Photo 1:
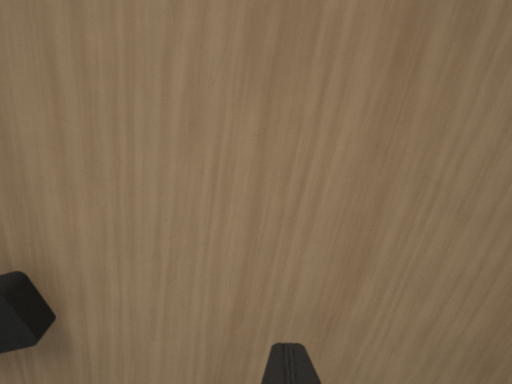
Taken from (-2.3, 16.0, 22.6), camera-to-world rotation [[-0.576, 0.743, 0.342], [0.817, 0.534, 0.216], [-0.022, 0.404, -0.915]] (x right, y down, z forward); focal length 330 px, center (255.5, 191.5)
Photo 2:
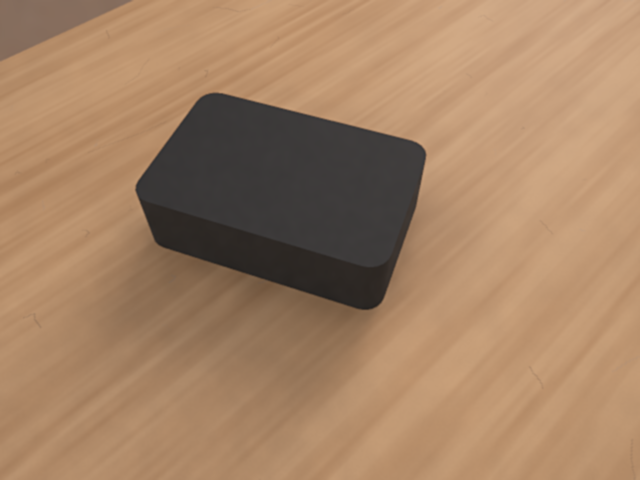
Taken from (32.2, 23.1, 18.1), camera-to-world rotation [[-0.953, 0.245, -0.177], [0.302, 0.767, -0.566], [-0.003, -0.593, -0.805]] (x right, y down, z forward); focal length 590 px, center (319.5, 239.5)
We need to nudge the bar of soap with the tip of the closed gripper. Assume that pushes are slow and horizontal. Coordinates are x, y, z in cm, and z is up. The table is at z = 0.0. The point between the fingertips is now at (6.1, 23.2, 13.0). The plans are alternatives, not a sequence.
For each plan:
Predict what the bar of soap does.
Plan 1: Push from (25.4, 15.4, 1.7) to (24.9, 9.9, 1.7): It slides, and turns counterclockwise by about 20° (seen from above).
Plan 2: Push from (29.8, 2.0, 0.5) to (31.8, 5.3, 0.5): It slides, and turns counterclockwise by about 20° (seen from above).
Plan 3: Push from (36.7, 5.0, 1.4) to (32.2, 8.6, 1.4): It slides, and turns counterclockwise by about 10° (seen from above).
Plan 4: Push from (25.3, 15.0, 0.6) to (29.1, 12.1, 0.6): It slides, and turns clockwise by about 20° (seen from above).
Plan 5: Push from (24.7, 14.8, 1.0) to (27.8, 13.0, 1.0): It slides, and turns clockwise by about 10° (seen from above).
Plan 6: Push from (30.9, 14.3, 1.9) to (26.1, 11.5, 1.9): It slides, and turns counterclockwise by about 30° (seen from above).
